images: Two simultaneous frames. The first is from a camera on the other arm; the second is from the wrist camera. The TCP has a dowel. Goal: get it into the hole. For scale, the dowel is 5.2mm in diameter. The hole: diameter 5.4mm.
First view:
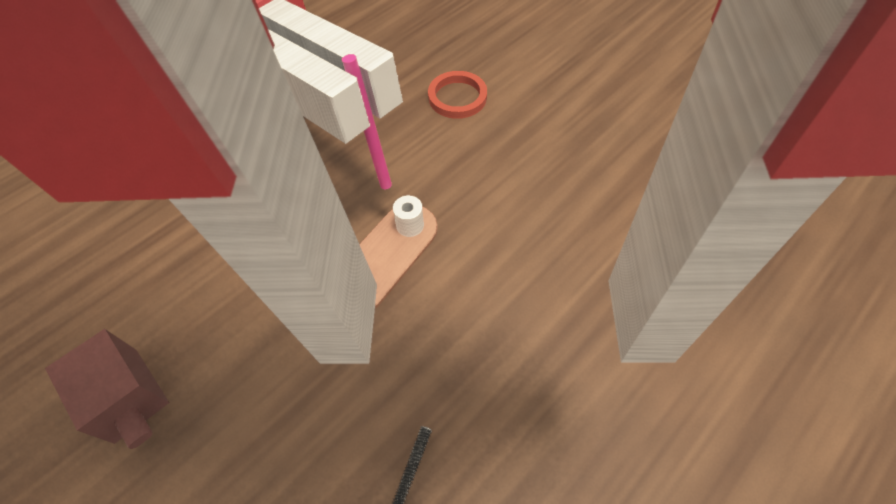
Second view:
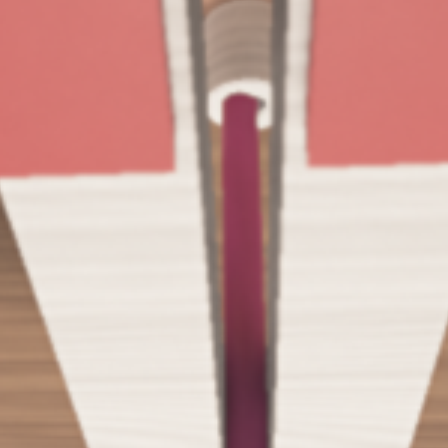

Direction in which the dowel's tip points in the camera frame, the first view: [0.11, 0.59, 0.80]
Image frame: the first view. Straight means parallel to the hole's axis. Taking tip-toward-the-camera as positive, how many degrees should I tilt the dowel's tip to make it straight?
-6 degrees
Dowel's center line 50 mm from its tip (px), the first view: (358, 91)
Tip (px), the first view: (386, 185)
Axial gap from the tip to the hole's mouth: 7 mm
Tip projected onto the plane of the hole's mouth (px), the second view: (238, 61)
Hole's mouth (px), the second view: (248, 107)
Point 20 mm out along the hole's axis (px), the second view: (250, 225)
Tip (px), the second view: (239, 104)
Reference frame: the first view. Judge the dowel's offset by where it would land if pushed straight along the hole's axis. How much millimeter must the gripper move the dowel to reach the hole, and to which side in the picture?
8 mm to the right
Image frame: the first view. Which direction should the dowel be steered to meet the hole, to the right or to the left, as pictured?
It should be steered to the right.
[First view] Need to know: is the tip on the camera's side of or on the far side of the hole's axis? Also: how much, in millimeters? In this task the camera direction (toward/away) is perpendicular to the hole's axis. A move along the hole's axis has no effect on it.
Far side, 8 mm
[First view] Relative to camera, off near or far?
Far
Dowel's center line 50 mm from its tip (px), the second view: (247, 440)
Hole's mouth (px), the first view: (407, 206)
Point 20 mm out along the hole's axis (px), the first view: (403, 178)
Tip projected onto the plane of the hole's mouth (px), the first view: (387, 194)
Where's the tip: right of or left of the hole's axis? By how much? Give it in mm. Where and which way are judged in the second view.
Left, 1 mm
